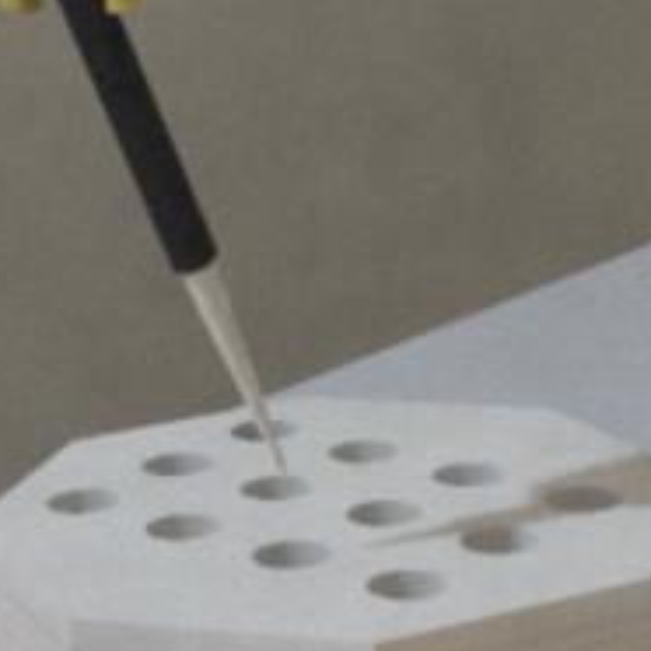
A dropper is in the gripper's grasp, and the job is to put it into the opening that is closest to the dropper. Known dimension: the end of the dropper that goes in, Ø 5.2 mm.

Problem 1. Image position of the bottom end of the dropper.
(286, 476)
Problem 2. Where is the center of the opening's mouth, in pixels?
(291, 554)
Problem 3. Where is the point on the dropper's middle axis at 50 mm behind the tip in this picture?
(158, 172)
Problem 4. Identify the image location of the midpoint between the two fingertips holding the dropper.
(75, 11)
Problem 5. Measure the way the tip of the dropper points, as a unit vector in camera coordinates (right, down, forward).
[0.38, 0.80, 0.46]
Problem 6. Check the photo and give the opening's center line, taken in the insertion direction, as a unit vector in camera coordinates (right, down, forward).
[0.05, 0.89, 0.44]
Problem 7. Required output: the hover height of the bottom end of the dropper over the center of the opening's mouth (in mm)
13.4 mm
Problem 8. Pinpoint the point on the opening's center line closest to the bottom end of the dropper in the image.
(287, 472)
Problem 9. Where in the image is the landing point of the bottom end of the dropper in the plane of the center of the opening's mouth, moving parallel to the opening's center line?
(290, 559)
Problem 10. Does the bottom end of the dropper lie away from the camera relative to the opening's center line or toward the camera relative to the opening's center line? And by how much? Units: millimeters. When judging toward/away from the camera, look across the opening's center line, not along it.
Toward, 2.0 mm
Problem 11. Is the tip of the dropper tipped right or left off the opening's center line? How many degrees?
Right, 19 degrees
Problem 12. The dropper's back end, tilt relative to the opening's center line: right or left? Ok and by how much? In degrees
Left, 19 degrees
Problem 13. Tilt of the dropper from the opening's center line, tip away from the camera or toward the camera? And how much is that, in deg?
Away, 4 degrees
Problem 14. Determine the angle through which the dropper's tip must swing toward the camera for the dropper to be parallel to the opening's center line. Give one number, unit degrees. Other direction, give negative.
4
